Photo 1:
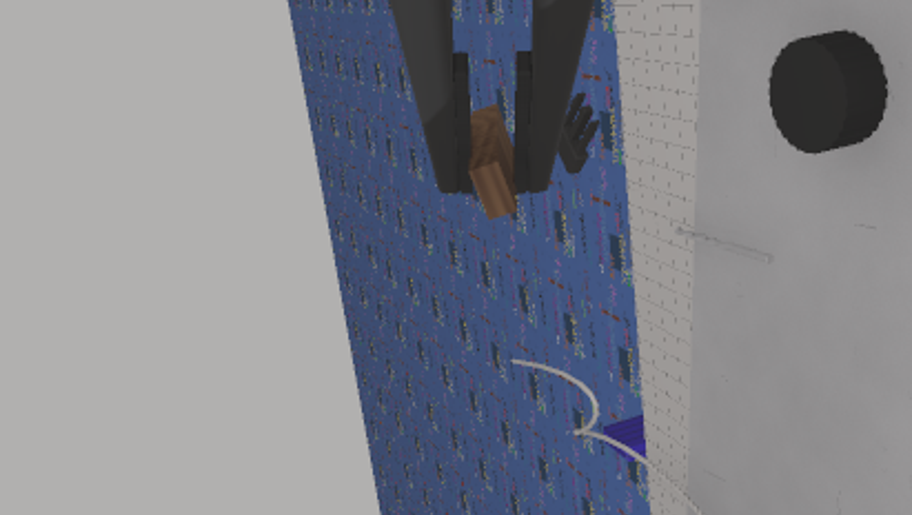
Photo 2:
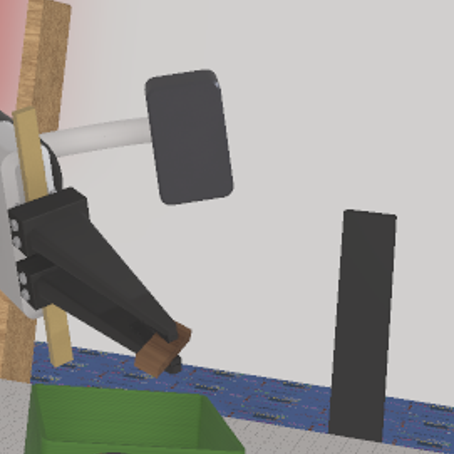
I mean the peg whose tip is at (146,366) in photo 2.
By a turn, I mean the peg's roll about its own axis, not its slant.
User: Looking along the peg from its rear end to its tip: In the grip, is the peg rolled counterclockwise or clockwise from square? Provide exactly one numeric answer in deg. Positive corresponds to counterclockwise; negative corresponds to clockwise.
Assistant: 19

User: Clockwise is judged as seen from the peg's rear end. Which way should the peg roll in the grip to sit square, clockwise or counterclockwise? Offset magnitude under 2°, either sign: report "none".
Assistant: Clockwise

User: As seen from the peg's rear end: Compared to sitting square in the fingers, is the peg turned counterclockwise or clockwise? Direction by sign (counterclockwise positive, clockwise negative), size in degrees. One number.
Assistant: 19

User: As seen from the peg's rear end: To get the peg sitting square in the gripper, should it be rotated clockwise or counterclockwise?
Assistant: Clockwise
